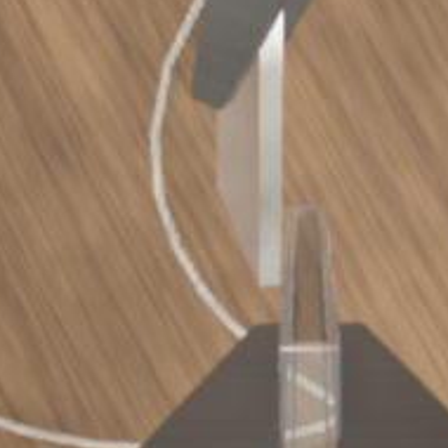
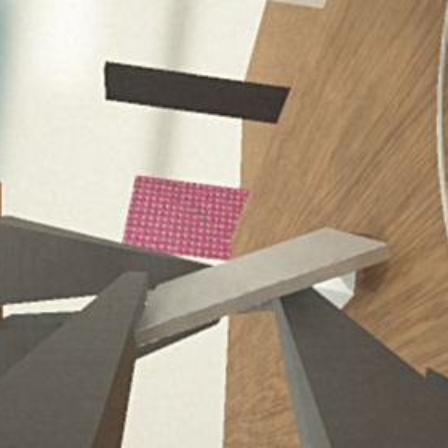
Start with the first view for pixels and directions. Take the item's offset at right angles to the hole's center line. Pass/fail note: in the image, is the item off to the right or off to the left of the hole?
Off to the left
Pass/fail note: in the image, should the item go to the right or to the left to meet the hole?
To the right
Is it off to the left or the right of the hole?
left
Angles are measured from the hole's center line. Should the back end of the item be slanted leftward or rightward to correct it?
It should be slanted leftward.
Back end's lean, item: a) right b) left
a
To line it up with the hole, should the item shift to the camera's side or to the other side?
the camera's side
